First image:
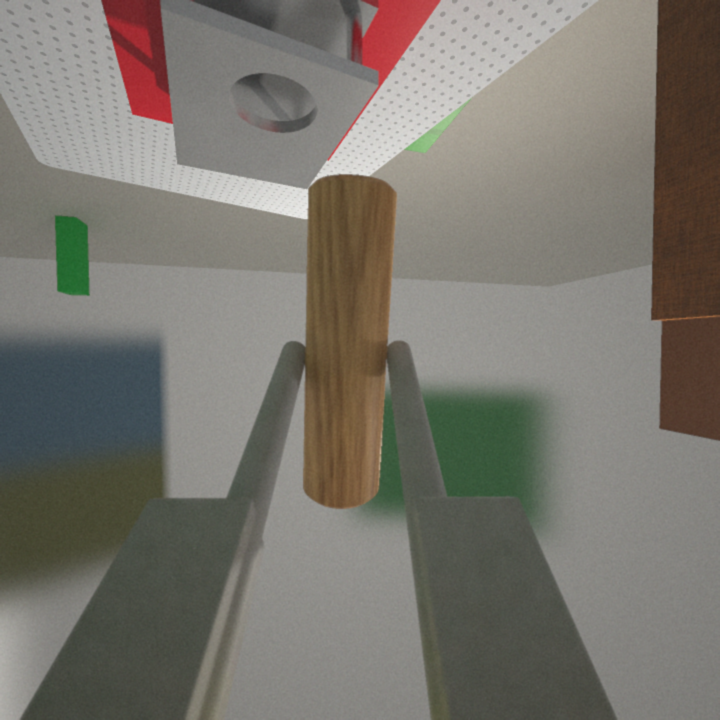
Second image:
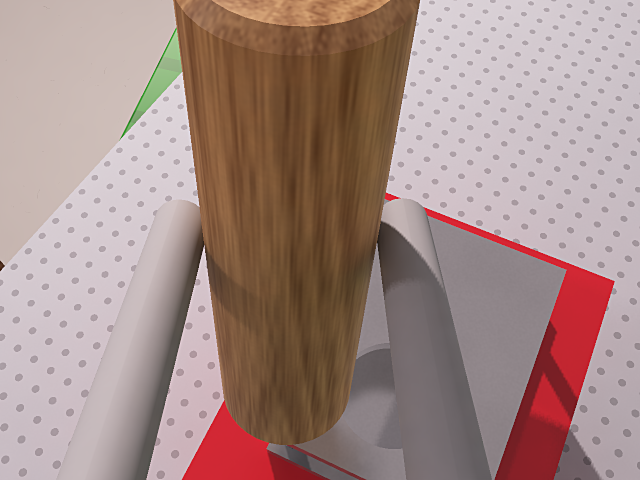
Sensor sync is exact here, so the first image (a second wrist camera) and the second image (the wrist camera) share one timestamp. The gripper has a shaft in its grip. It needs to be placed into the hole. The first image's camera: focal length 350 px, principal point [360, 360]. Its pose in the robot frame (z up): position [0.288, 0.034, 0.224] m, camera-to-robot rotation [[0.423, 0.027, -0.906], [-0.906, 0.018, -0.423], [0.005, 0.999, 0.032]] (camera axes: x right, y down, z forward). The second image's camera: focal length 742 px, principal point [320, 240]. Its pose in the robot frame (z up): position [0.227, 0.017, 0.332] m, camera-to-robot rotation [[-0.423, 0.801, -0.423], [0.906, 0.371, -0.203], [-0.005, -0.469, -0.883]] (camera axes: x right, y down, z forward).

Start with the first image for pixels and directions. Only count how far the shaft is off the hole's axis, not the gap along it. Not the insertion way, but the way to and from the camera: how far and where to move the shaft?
10 mm farther from the camera

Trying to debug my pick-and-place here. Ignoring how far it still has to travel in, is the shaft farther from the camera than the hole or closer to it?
Closer

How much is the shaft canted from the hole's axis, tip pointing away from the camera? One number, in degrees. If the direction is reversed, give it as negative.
-10

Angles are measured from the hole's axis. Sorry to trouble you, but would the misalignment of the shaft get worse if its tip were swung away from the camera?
No

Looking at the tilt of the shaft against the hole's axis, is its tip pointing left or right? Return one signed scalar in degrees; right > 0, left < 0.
+2

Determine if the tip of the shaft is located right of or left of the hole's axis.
Right

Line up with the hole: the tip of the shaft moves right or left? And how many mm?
Left, 25 mm

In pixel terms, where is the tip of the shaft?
[353, 186]

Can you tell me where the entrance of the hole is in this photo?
[274, 106]

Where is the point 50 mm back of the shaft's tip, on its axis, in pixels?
[346, 345]

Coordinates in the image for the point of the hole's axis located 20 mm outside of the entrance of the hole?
[275, 168]

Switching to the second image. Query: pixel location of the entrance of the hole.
[392, 394]

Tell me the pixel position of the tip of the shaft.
[286, 387]

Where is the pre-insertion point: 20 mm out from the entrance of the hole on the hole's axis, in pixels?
[398, 369]

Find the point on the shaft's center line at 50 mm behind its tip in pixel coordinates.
[290, 252]

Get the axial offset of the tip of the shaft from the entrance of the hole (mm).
29 mm

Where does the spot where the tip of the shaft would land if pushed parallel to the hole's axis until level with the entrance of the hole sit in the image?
[291, 421]

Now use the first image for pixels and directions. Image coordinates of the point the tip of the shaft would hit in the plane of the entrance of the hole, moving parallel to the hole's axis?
[352, 90]
